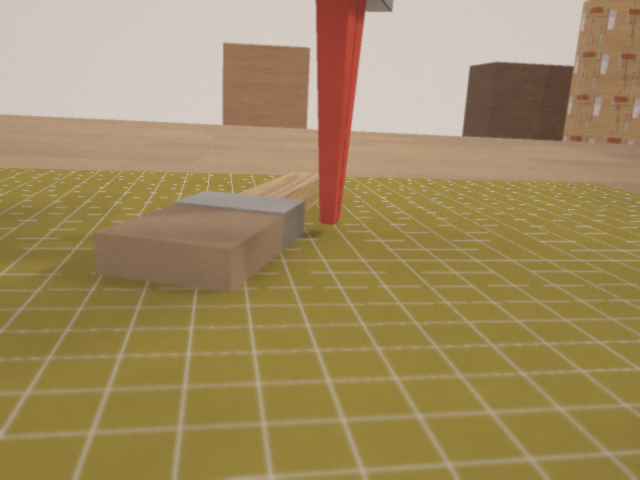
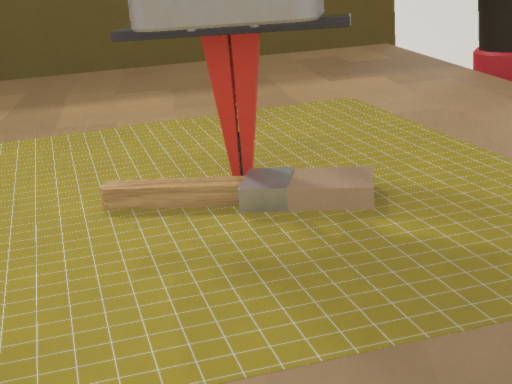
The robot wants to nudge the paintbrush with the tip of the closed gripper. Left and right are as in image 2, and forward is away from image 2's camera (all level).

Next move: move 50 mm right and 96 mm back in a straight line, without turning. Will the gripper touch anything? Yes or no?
Yes
